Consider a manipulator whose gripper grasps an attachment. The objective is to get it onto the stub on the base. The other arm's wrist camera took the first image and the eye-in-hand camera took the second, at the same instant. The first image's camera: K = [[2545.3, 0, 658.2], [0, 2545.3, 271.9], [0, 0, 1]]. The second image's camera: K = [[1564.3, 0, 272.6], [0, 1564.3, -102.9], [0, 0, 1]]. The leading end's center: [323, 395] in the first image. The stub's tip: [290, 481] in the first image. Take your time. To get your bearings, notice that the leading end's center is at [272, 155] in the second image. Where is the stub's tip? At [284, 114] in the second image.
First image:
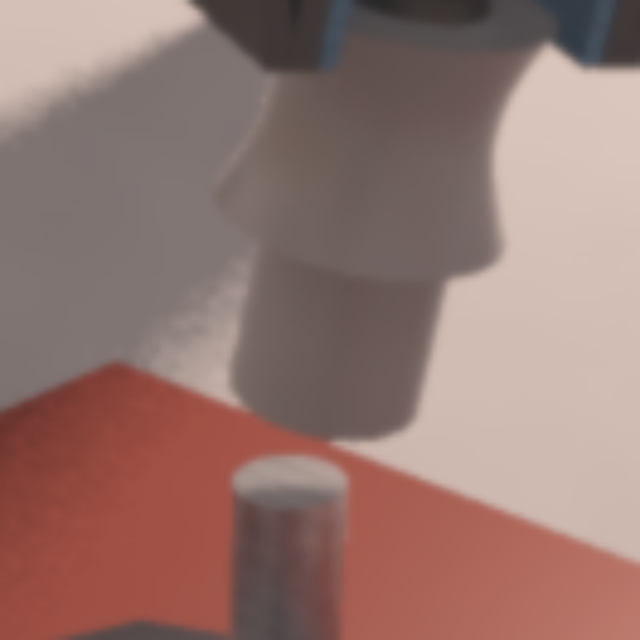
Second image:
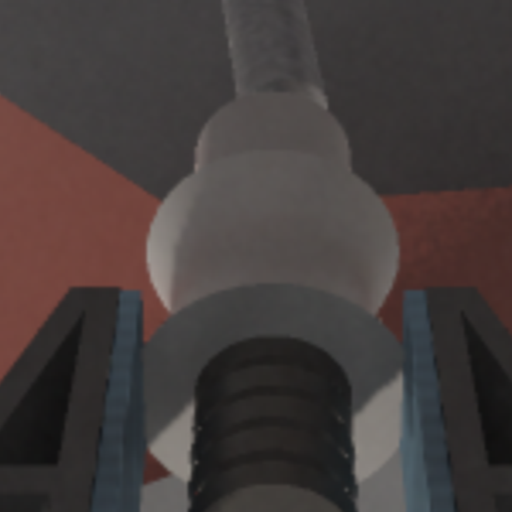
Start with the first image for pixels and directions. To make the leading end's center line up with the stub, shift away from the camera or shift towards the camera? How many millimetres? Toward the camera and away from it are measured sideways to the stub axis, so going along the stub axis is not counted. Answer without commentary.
0.0 mm
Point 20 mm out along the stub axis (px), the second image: [310, 253]
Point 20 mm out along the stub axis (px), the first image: [298, 243]

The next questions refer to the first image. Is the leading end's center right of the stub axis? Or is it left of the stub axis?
Right

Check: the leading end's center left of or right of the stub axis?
Right

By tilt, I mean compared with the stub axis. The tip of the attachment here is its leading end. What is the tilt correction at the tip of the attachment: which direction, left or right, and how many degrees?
Right, 8.6°
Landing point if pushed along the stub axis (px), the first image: [320, 482]
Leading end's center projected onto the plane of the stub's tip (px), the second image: [264, 106]
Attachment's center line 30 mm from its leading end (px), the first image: [400, 33]

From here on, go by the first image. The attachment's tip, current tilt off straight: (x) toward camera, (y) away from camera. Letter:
y
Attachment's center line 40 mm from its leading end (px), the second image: [272, 465]
